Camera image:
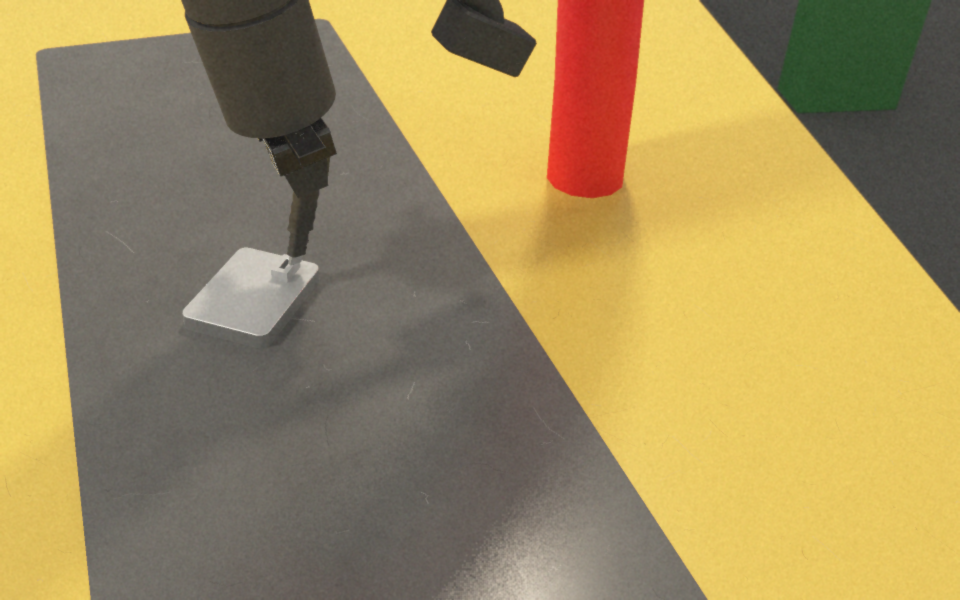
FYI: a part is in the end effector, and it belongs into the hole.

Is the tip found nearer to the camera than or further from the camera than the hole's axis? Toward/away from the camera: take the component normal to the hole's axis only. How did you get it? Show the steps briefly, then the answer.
Tip at [294, 263], hole at [285, 263]
Gap along the axis ≈ 1.1 mm
Pushed straight in, it lands at [294, 264]
Its miss has a component of 1.8 px nearer to the camera
Scale that way ≈ 1.01 px/mm
Offset = 1.8 / 1.01 = 1.8 mm
=> Nearer
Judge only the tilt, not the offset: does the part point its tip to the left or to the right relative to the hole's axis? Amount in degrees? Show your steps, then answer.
Tip at [294, 263]
30 mm back along its center line: [302, 217]
If it were straight, that would be at [291, 219]
The difference has a component of 11.4 px to the right
At about 1.8 px/mm, that's 11.4 / 1.8 = 6.3 mm
Its back end leans asin(6.3 / 30) = 12° that way, so its tip points to the left
=> 12° left
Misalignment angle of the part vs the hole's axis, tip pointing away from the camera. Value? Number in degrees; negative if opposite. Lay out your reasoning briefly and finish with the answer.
If it were straight, the part would be seen about 54° from end-on
It's seen about 60° from end-on
Its back end leans 60 - 54 = 6° further from the camera, so its tip points nearer to the camera
=> -6
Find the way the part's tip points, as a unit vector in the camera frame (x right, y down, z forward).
[-0.23, 0.84, 0.49]
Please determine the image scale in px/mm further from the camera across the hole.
1.0
